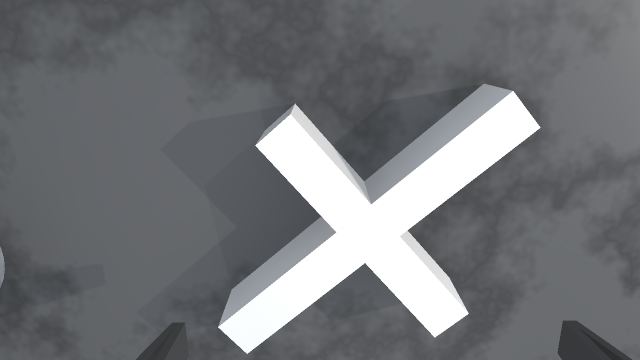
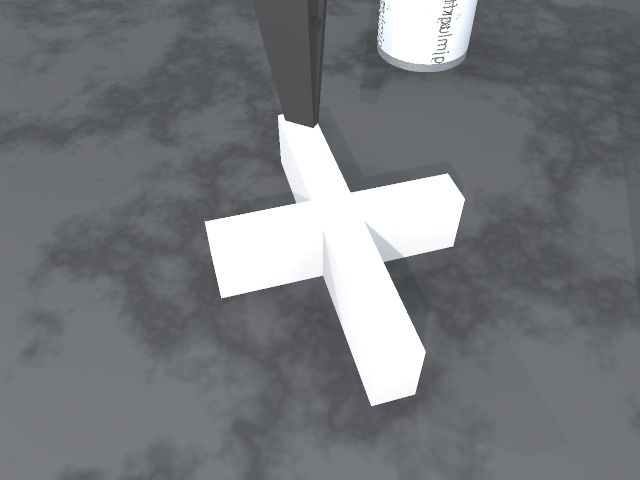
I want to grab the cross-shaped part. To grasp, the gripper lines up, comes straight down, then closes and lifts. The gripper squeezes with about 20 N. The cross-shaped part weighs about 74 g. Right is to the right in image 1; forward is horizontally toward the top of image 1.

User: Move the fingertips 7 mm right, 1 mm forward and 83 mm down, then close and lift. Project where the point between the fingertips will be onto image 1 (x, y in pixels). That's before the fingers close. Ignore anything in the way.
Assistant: (367, 198)

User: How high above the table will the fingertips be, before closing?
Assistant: 5 mm

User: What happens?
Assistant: It's held firmly, and lifts cleanly.
